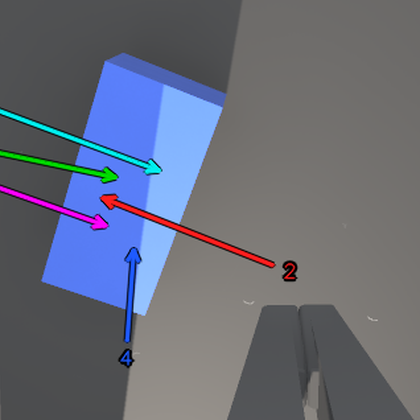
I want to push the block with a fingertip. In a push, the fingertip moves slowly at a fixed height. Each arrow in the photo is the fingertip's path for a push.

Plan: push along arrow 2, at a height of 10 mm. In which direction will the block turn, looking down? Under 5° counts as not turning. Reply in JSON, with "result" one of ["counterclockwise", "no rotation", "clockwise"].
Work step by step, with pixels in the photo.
The push goes from [272, 265] to [103, 198].
In the photo, it goes mostly left.
The center of mass is at [134, 187].
The push's line passes below the center of mass.
Pushing left, below the center of mass, turns it clockwise.
Answer: {"result": "clockwise"}
